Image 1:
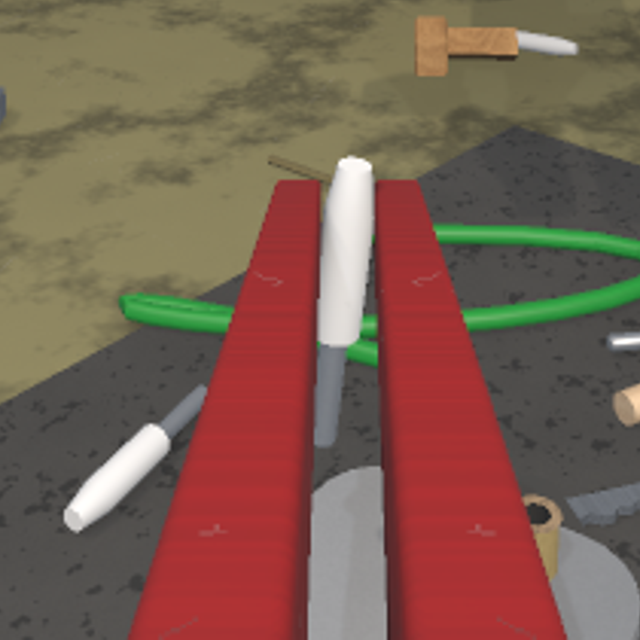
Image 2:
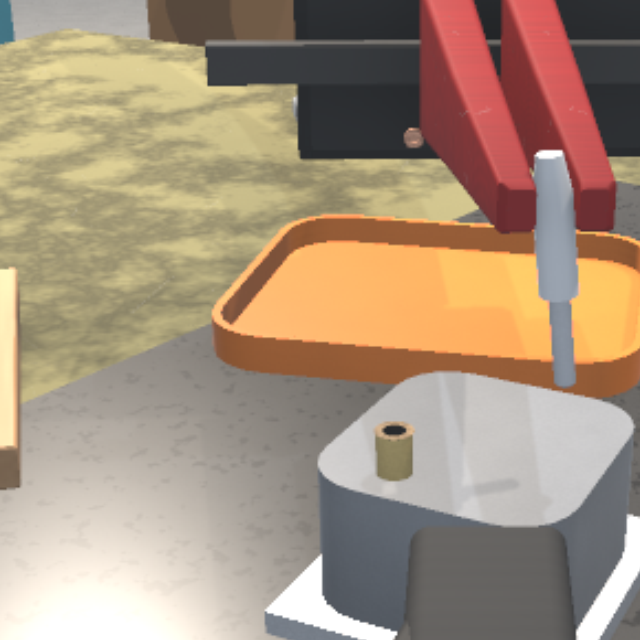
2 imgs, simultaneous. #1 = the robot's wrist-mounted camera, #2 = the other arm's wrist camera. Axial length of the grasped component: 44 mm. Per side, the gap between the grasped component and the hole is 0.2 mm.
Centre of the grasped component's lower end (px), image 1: (321, 441)
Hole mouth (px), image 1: (535, 514)
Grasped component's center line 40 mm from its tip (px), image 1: (352, 190)
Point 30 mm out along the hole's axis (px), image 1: (543, 330)
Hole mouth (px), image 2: (394, 430)
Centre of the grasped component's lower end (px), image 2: (565, 384)
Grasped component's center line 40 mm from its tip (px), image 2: (550, 175)
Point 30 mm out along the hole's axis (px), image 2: (393, 279)
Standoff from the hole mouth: 10.0 mm
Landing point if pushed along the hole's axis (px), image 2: (562, 432)
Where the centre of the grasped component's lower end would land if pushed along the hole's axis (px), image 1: (322, 499)
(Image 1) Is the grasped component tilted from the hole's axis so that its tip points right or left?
Left
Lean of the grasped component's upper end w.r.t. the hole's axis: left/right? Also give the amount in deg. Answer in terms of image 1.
Right, 6°
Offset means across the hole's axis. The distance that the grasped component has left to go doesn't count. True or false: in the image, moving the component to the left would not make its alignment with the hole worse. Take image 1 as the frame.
False
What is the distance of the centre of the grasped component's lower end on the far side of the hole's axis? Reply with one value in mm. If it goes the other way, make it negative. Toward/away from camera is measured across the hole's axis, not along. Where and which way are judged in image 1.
0.5
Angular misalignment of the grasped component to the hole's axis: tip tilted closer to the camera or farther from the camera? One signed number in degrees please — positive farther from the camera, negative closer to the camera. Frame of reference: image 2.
1
